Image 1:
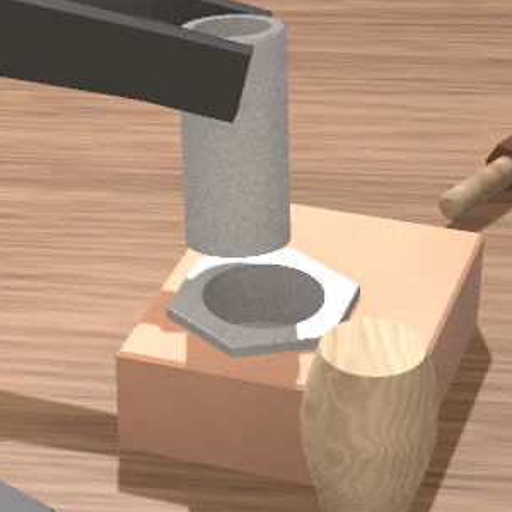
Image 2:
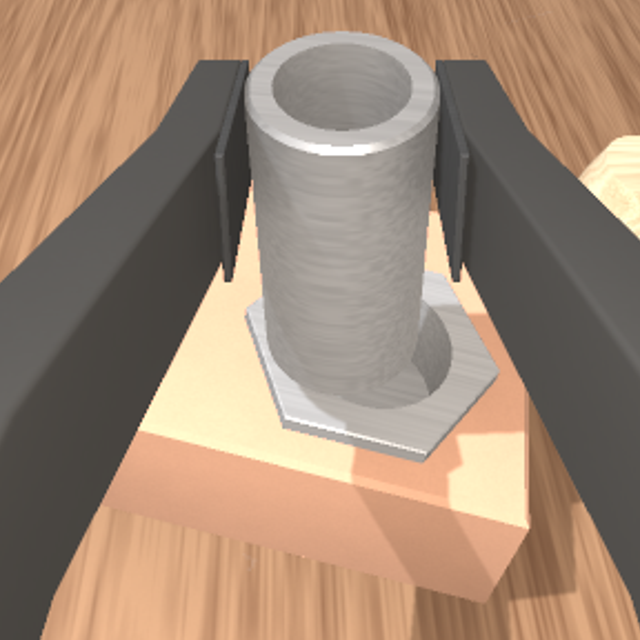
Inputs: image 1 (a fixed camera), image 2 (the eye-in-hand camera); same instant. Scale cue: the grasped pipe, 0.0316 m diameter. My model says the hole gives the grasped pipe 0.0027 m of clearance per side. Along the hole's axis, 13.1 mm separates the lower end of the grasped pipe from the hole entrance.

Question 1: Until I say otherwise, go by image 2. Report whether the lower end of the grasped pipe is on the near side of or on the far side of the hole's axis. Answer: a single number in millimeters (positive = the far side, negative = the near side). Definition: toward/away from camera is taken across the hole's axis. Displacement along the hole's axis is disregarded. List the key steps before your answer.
Image 2: tip at [342, 328], hole at [372, 338]
Image 1: tip at [238, 239], hole at [263, 295]
Let g be the gap along the axis, d the offset away from image 2's camera, and s the offset to the right in image 2
s ≈ -7.0 mm
In image 2 it looks -0.1 mm out along the axis: 0.65 g + 0.76 d + 0.02 s = -0.1
In image 1 it looks 16.7 mm out along the axis: 0.85 g - 0.19 d - 0.49 s = 16.7
Solving: g = 13.1 mm, d = -11.2 mm
Final answer: -11.2
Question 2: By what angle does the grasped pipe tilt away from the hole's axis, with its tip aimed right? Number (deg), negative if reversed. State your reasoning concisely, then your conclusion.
Tip at [342, 328]
50 mm back along its center line: [342, 152]
If it were straight, that would be at [391, 144]
The difference has a component of 44.2 px left
At about 5.78 px/mm, that's 44.2 / 5.78 = 7.6 mm
Its tail end leans asin(7.6 / 50) = 9° that way, so its tip points right
Final answer: 9
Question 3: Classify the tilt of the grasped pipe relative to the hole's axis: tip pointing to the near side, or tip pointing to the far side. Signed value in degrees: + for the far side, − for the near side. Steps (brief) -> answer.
If it were straight, the grasped pipe would be seen about 41° from end-on
It's seen about 36° from end-on
Its tail end leans 41 - 36 = 5° to the near side, so its tip points to the far side
Final answer: 5
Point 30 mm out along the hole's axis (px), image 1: [264, 207]
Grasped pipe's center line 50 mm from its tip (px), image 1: [233, 77]
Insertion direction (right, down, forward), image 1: [0.03, 0.82, 0.57]
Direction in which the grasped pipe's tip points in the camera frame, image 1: [0.06, 0.91, 0.42]
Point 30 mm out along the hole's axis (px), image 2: [400, 245]
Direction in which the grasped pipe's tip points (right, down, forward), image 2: [0.00, 0.76, 0.66]
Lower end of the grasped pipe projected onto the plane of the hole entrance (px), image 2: [331, 367]
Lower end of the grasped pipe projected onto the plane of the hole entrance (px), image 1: [237, 276]
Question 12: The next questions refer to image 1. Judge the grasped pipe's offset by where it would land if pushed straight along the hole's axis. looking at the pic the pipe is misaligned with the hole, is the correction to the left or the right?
to the right
